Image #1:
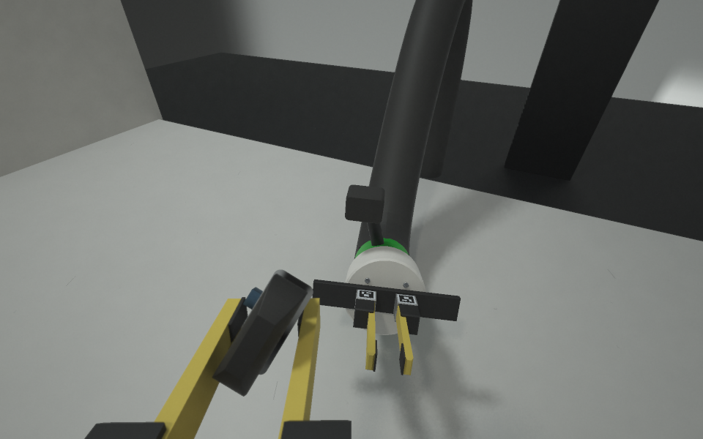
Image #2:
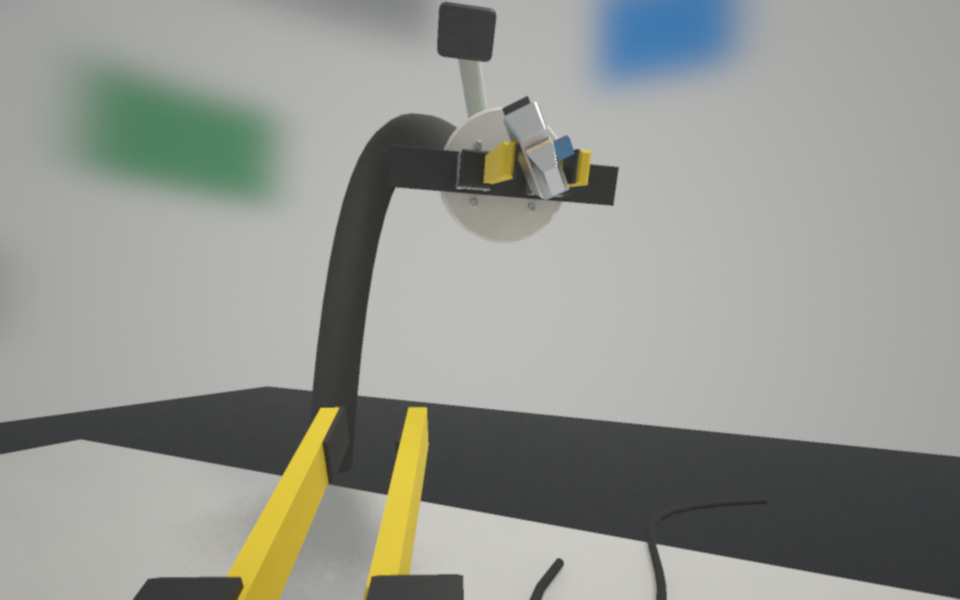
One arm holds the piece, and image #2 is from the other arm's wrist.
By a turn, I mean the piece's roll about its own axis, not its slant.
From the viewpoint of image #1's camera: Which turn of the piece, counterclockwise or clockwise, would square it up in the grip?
counterclockwise

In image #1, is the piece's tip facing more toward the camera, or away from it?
away

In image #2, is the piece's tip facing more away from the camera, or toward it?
toward
